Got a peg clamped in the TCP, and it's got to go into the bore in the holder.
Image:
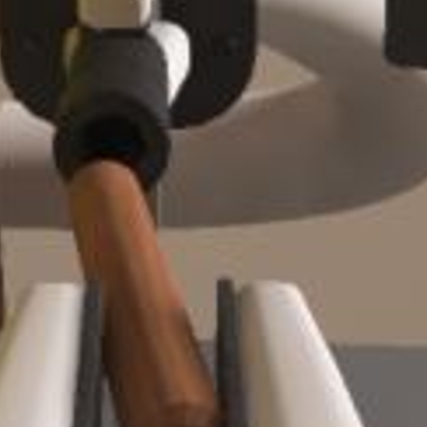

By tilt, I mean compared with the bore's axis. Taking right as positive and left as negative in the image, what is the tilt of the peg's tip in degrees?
-9°

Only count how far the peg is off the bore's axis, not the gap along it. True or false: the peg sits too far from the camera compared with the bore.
False

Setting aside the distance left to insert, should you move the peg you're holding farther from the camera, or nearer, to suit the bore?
Farther
